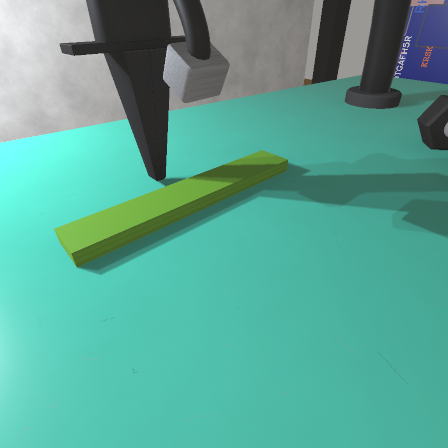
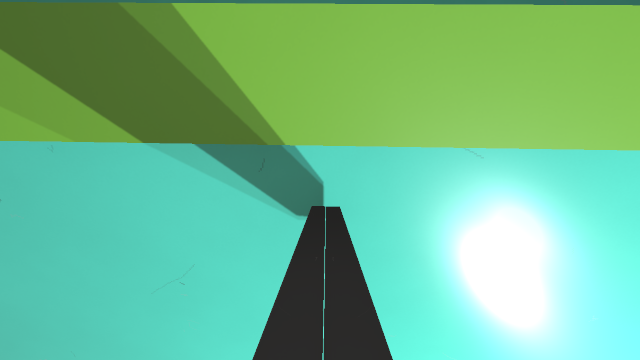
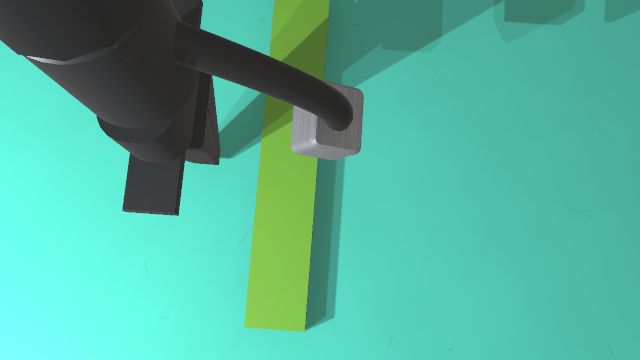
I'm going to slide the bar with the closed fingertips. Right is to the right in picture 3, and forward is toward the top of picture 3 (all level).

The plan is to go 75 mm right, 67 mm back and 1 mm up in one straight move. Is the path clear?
No
